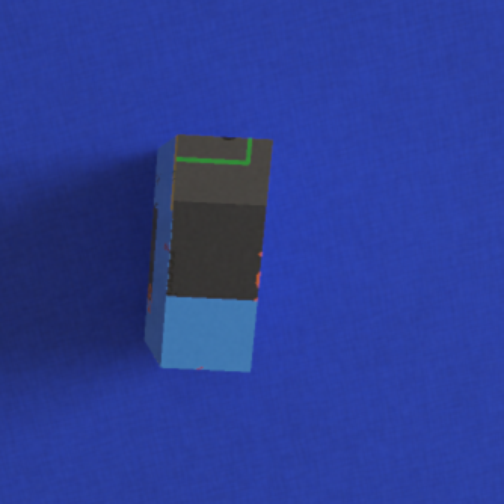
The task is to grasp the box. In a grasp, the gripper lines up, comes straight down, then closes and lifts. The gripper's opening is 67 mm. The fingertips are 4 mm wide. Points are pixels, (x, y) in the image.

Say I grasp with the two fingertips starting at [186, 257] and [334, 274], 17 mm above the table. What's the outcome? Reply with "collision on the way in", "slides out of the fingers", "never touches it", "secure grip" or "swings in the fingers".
collision on the way in
